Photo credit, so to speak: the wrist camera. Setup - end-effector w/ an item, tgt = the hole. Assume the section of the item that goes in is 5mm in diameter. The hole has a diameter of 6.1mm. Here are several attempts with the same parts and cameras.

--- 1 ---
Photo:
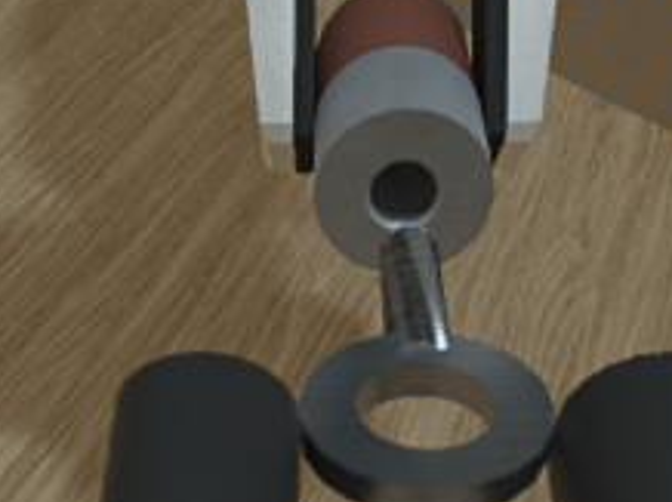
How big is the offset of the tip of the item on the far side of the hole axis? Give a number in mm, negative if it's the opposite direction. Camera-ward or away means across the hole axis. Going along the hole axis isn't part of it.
0
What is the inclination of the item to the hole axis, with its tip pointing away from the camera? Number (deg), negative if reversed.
0.0
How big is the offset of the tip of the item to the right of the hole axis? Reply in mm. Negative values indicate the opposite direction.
0

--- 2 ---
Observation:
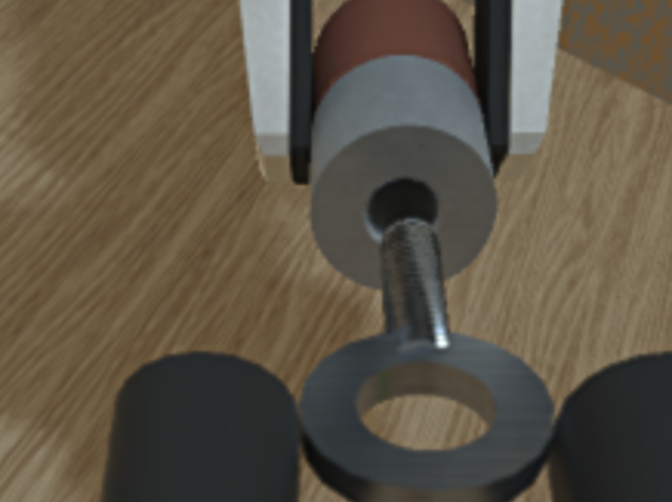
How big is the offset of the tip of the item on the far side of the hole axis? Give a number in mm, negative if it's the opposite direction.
0
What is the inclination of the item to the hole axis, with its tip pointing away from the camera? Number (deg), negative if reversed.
0.1
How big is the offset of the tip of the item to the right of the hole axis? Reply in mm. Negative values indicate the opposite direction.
0

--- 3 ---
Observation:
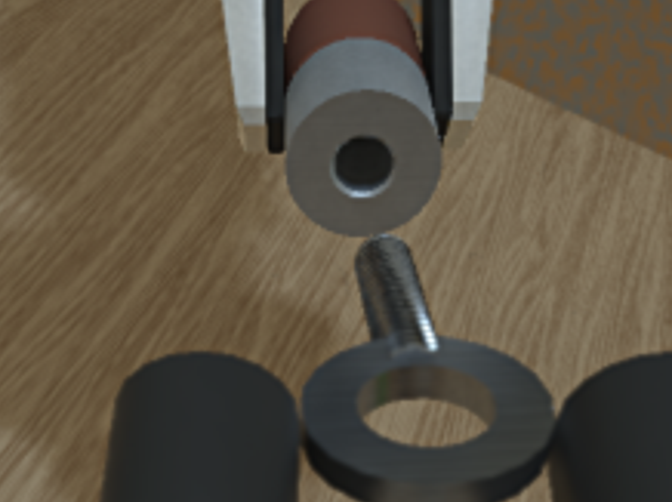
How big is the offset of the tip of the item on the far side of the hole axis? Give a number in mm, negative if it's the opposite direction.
-4
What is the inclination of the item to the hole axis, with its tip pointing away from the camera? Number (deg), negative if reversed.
0.9
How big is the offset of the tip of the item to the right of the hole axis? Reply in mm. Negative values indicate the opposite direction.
1
